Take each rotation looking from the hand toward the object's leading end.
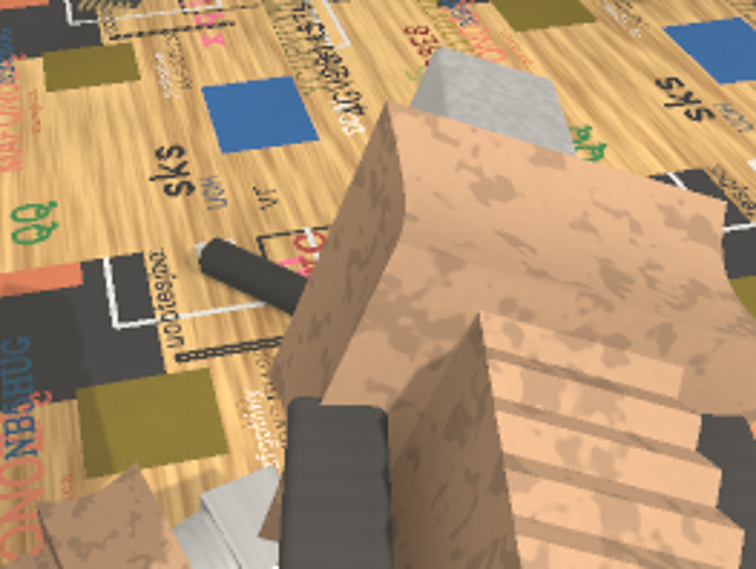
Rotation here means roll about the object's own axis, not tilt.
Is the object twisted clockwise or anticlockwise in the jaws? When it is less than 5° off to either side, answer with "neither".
Clockwise
